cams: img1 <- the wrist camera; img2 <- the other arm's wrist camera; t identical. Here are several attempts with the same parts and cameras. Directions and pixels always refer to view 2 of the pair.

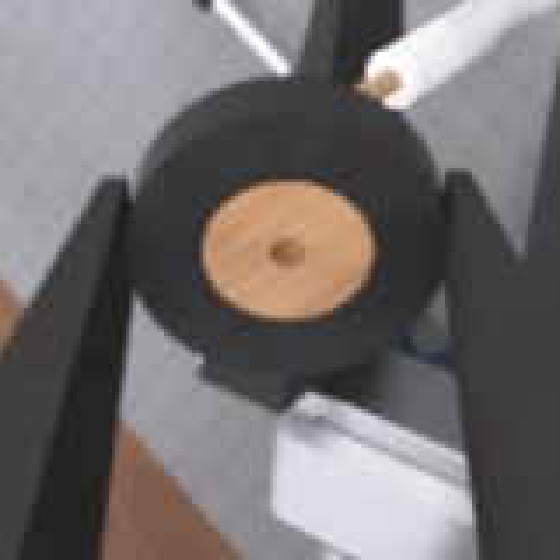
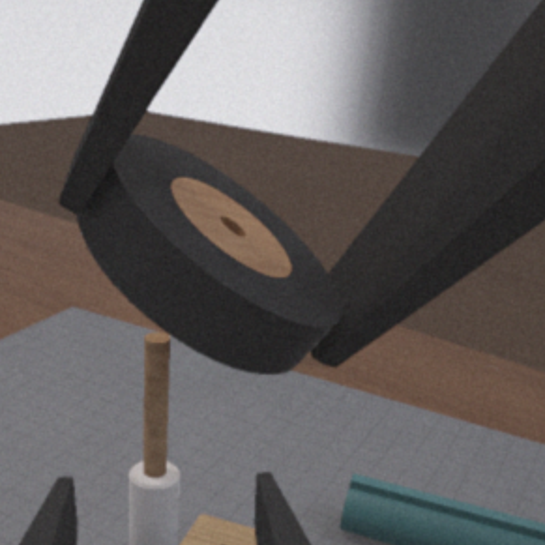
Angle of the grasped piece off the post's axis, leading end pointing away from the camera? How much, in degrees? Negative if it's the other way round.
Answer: 8

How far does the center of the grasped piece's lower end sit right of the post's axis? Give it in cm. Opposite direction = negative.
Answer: 0.55

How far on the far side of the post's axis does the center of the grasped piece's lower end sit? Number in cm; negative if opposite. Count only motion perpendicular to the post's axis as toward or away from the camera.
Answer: -0.46

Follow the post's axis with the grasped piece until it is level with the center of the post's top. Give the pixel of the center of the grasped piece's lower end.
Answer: (189, 349)

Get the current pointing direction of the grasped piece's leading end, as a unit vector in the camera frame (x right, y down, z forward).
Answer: [-0.57, 0.66, 0.49]

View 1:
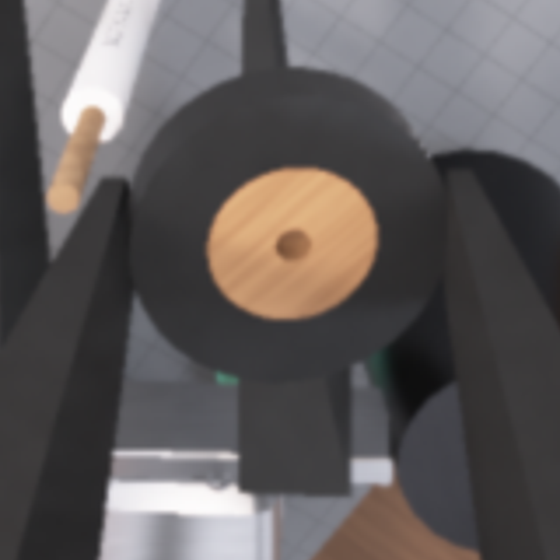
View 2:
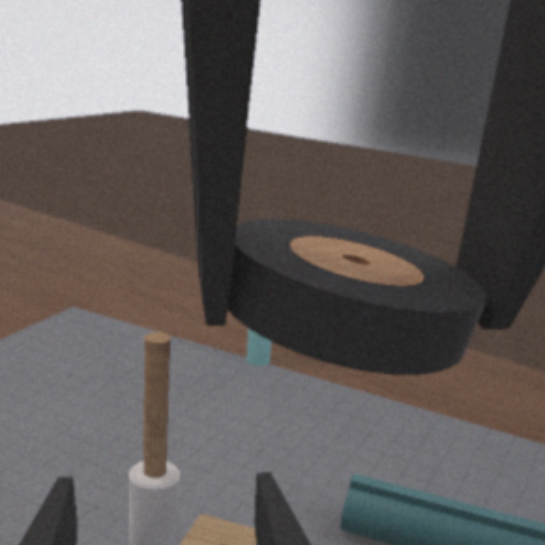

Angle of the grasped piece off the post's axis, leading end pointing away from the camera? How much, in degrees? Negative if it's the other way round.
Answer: -1

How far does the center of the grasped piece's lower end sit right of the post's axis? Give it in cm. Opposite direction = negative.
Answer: 3.06

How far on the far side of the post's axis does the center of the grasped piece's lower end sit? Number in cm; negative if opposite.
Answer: 0.50

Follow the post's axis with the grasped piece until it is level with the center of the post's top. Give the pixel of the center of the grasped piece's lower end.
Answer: (335, 339)

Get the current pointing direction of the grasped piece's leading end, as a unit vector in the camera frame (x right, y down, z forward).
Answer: [-0.19, 0.87, 0.46]

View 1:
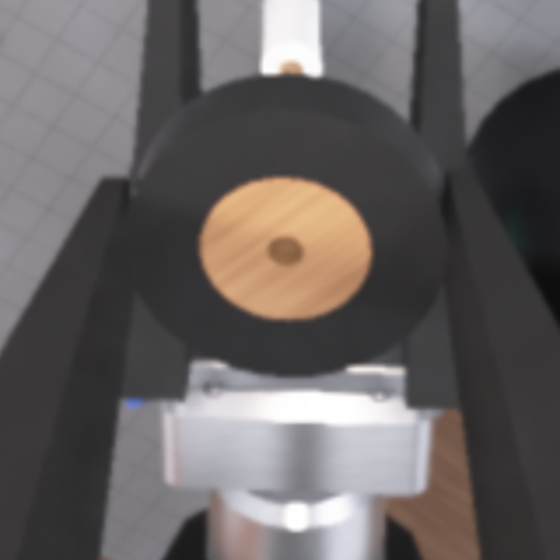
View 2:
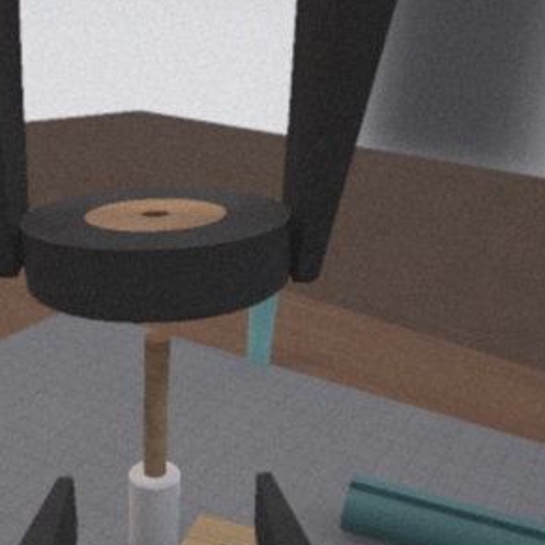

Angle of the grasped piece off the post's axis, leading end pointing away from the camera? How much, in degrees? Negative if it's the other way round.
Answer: -2

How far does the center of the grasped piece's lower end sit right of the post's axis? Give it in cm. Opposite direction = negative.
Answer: 0.00

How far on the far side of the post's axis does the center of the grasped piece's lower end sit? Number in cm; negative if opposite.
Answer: 0.01

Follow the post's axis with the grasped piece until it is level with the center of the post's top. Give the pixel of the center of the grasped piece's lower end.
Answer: (157, 337)

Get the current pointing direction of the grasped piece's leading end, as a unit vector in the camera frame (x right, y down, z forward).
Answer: [0.03, 0.90, 0.44]
